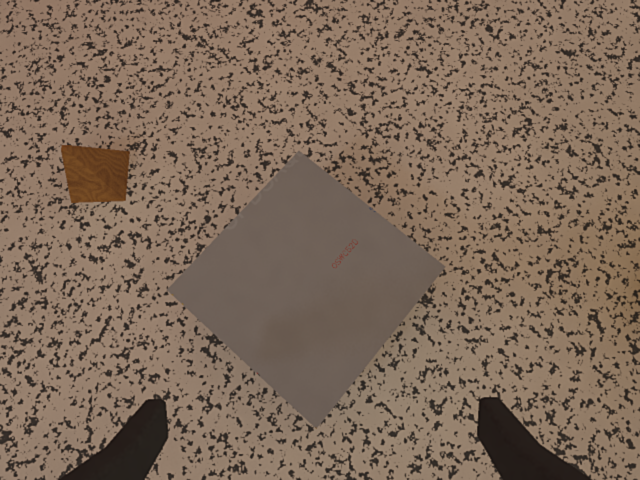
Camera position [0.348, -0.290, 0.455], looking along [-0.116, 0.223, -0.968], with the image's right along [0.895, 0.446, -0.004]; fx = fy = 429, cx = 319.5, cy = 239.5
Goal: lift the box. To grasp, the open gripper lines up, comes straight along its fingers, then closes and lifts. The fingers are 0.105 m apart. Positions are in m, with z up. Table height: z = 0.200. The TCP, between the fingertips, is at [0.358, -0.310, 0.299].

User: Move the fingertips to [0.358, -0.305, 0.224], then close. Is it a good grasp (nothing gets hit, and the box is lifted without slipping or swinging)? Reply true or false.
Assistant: false

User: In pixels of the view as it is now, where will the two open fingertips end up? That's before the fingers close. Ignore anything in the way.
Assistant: [223, 387] and [429, 386]

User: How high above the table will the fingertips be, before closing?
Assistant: 0.024 m

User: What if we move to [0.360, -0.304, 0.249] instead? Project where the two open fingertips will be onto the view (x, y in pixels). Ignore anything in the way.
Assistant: [218, 391] and [448, 390]

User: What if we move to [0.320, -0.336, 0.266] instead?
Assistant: [84, 423] and [340, 422]

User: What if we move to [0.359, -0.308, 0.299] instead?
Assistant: [174, 414] and [484, 412]

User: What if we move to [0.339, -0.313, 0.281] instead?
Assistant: [136, 395] and [411, 394]

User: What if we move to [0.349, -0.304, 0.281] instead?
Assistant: [173, 386] and [446, 384]

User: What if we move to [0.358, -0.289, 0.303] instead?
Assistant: [197, 361] and [506, 360]
